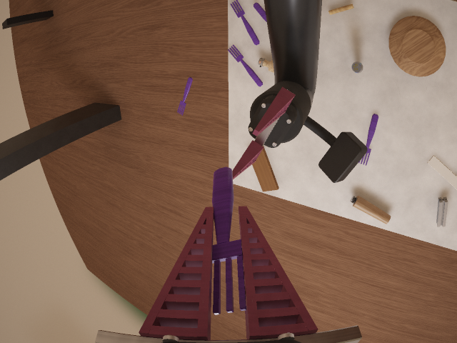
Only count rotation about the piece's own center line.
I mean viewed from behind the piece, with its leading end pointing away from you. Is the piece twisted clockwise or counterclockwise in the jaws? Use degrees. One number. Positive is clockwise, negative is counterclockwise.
-15.5
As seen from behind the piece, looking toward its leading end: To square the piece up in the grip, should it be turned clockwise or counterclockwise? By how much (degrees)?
Clockwise, 15.5°
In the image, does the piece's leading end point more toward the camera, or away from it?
Away
